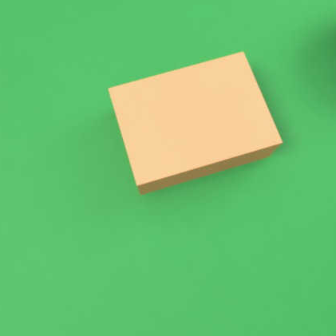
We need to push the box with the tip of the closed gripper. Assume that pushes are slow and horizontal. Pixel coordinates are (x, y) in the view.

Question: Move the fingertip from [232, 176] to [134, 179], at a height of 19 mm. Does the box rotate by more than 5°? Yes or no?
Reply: Yes

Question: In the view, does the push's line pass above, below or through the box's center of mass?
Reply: Below it

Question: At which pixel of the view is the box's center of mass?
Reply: [191, 124]

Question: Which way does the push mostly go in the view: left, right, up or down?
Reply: left
